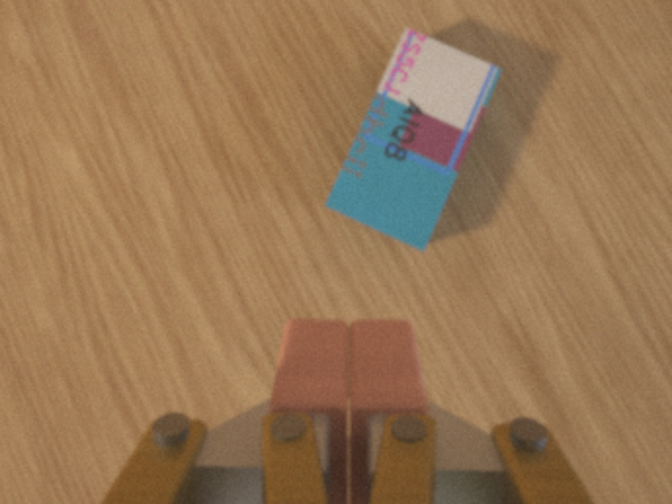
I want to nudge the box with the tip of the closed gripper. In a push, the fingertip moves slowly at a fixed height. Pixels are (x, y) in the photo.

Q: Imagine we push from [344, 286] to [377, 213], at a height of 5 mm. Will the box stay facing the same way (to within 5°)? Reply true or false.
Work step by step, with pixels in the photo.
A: In the photo, it goes mostly up.
The center of mass is at [410, 140].
The push's line passes through the center of mass.
Pushing up, through the center of mass, slides it with almost no turn.
Answer: true
